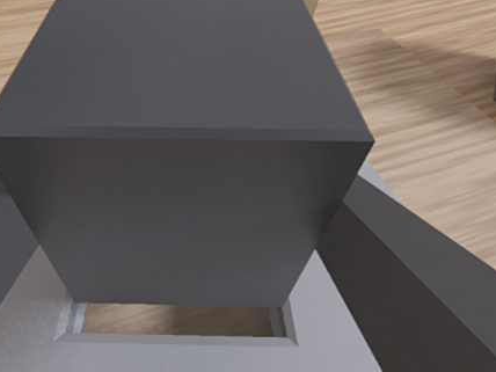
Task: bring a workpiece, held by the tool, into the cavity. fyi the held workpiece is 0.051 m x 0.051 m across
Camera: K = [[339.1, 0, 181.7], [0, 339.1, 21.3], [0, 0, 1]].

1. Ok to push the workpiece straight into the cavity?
Yes. It's lined up and straight, so guide it straight in.
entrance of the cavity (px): x=178, y=215
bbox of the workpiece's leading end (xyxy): [80, 132, 277, 303]
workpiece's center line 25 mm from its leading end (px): x=179, y=154
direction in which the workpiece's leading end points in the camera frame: [0.00, 0.81, 0.59]
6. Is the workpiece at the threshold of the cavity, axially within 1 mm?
no
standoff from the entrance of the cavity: 9.8 mm
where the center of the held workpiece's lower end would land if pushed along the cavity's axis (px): x=180, y=216
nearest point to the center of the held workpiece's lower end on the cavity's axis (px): x=178, y=200
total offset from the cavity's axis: 0.7 mm
